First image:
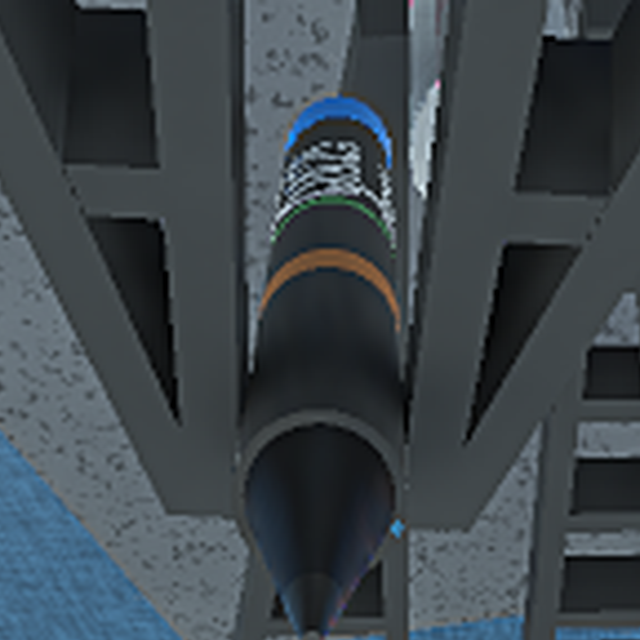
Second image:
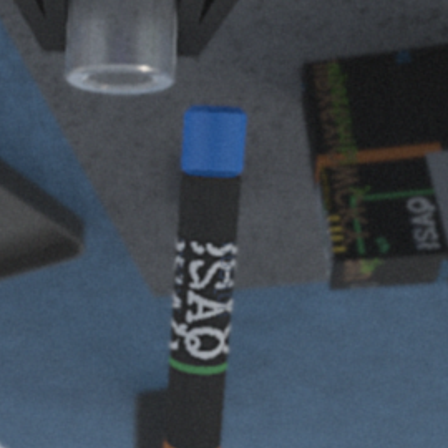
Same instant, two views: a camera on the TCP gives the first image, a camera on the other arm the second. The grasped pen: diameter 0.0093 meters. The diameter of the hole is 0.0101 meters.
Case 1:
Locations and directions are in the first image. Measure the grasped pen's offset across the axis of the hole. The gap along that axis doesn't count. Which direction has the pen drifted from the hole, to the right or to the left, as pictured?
It has drifted to the left.

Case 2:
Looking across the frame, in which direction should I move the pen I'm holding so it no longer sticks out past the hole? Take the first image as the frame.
To the right.

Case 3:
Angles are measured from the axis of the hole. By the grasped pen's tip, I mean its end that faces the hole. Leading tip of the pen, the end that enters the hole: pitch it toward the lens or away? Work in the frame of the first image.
Toward the lens

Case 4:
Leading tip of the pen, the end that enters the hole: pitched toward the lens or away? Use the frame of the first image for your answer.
Away

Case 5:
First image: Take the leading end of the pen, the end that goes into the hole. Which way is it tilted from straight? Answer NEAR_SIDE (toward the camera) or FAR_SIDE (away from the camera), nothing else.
FAR_SIDE

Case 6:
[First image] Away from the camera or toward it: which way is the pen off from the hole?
toward
